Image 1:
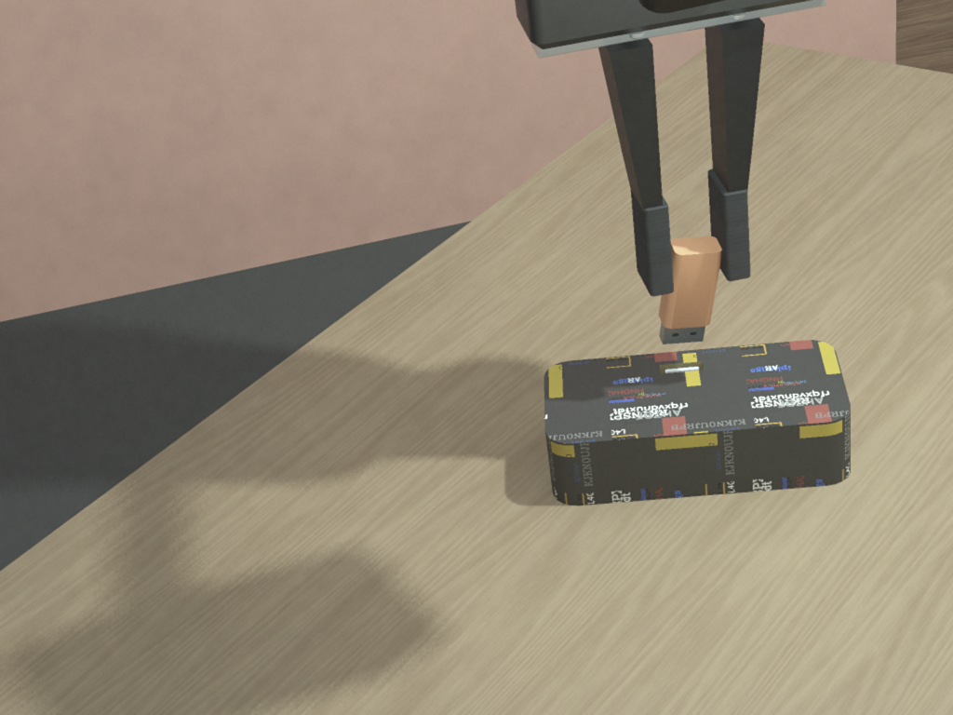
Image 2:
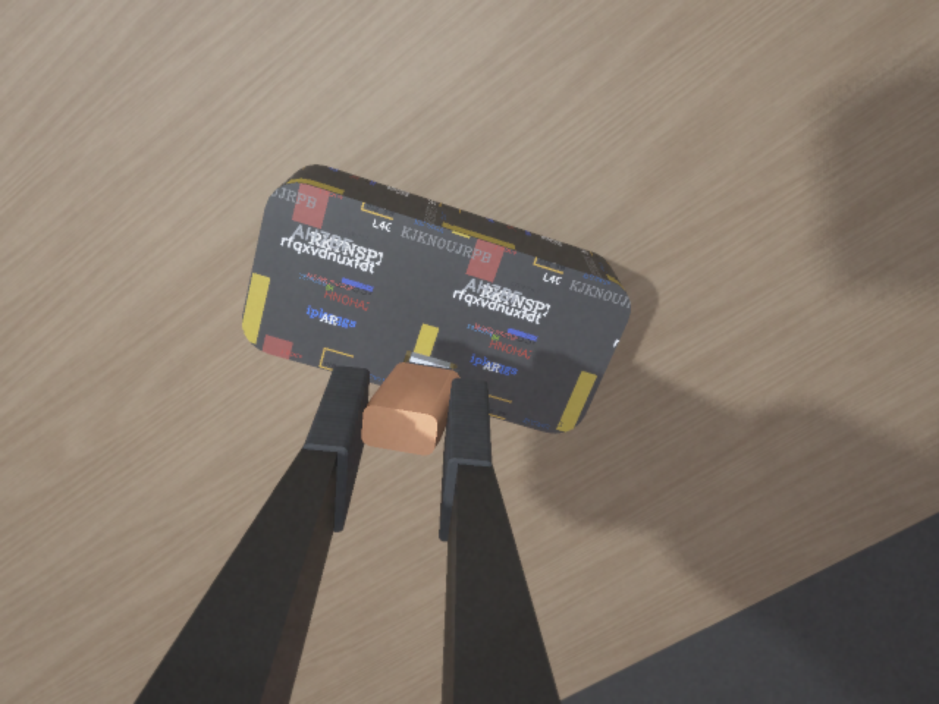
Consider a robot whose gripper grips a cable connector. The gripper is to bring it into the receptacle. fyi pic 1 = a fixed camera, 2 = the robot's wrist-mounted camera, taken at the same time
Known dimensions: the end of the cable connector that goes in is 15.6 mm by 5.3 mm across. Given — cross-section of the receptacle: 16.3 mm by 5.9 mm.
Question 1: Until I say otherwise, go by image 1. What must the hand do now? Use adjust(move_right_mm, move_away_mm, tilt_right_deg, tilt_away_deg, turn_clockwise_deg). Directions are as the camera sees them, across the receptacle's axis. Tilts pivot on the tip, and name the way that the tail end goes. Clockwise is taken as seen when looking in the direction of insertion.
adjust(-0.4, 5.7, -10, 6, 11)

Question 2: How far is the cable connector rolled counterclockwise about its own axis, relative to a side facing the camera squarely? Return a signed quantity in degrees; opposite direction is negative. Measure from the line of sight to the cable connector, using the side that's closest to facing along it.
21
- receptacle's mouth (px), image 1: (681, 367)
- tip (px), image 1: (681, 338)
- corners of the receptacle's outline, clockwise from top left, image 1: (659, 365), (702, 361), (704, 369), (660, 373)
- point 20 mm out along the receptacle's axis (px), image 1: (678, 322)
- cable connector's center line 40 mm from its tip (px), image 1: (695, 251)
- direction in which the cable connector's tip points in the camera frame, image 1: [-0.05, 0.77, 0.63]
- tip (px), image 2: (432, 373)
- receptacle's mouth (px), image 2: (429, 365)
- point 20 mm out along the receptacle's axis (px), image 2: (426, 396)
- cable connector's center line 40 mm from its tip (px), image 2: (401, 426)
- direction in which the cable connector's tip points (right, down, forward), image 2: [0.12, -0.27, 0.96]
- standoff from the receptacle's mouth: 16.5 mm
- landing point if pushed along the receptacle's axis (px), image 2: (434, 349)
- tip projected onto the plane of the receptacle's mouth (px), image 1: (683, 375)
